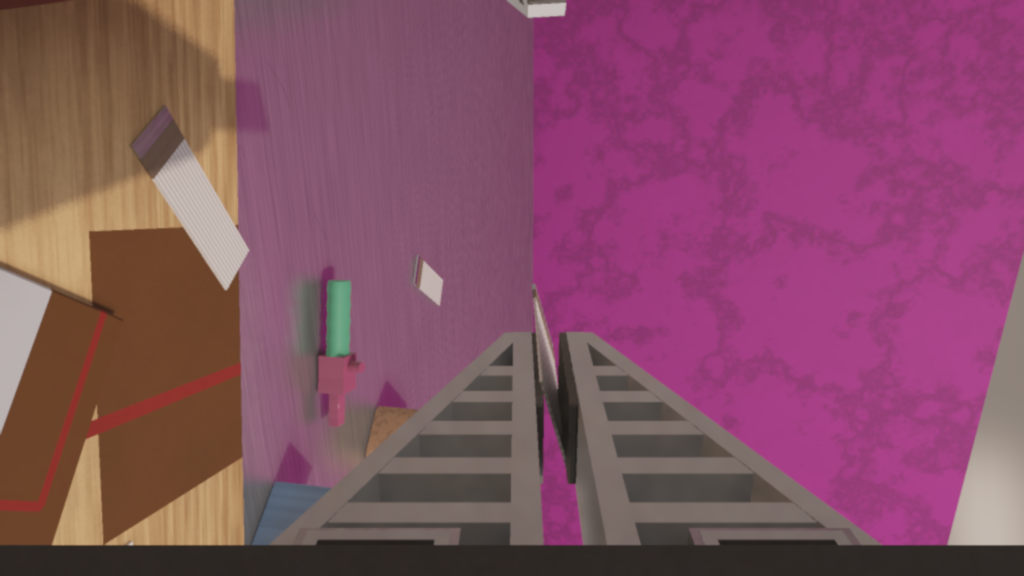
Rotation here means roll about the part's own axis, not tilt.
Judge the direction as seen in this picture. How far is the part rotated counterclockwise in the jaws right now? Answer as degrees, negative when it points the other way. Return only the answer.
+15.9

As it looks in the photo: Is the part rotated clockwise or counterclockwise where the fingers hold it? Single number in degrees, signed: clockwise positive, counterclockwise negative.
-15.9

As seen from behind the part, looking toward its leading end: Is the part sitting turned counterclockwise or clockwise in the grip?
Counterclockwise

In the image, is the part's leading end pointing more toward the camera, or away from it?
Away
